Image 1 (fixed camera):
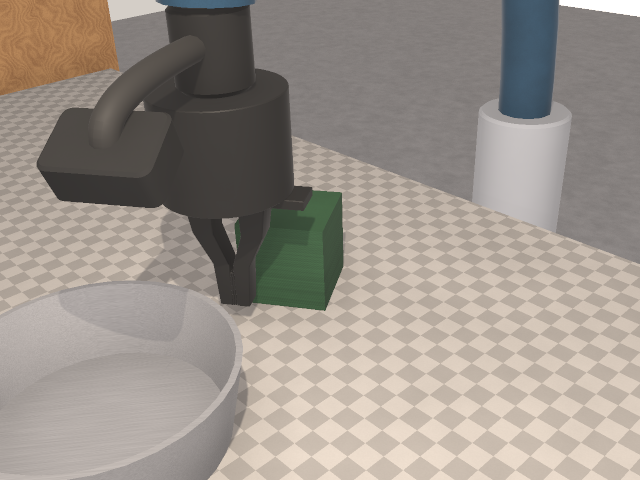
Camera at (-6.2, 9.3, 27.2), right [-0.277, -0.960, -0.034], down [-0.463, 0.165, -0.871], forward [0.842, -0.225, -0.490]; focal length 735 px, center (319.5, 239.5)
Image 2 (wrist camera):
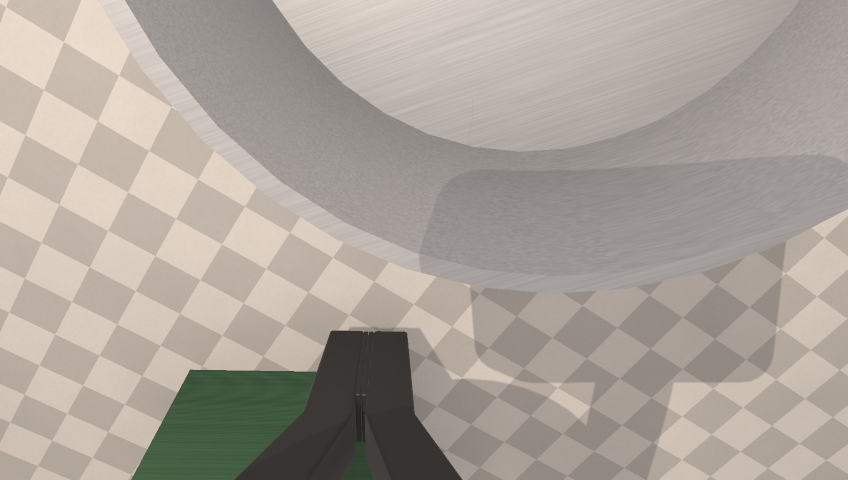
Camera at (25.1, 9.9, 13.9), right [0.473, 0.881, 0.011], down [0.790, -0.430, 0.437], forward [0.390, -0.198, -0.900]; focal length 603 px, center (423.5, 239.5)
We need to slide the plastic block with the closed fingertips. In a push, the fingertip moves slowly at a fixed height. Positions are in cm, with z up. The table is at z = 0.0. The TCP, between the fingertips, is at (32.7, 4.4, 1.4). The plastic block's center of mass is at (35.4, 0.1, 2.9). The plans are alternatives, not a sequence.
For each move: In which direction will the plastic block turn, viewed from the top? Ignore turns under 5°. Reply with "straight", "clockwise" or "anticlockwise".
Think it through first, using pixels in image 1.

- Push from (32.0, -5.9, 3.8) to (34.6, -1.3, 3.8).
Center of mass: (292, 246)
Path: (396, 244) to (315, 237)
The line of the push goes through the center of mass.
That leaves almost no lever to turn it.
Answer: straight

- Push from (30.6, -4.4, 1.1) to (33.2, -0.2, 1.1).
Center of mass: (292, 246)
Path: (380, 295) to (306, 286)
Looking along the push, its line passes 1.7 cm left of the center of mass.
Pushing on the left turns it clockwise.
Answer: clockwise

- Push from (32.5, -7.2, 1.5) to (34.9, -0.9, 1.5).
Center of mass: (292, 246)
Path: (410, 267) to (310, 265)
Looking along the push, its line passes 0.1 cm left of the center of mass.
That leaves almost no lever to turn it.
Answer: straight

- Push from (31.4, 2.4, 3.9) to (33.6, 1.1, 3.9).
Center of mass: (292, 246)
Path: (271, 269) to (283, 249)
The line of the push goes through the center of mass.
That leaves almost no lever to turn it.
Answer: straight

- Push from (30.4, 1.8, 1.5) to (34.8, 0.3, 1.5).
Center of mass: (292, 246)
Path: (286, 309) to (293, 269)
The line of the push goes through the center of mass.
That leaves almost no lever to turn it.
Answer: straight

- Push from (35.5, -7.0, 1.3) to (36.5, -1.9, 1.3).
Center of mass: (292, 246)
Path: (391, 248) to (318, 253)
Looking along the push, its line passes 1.5 cm right of the center of mass.
Pushing on the right turns it counterclockwise.
Answer: anticlockwise
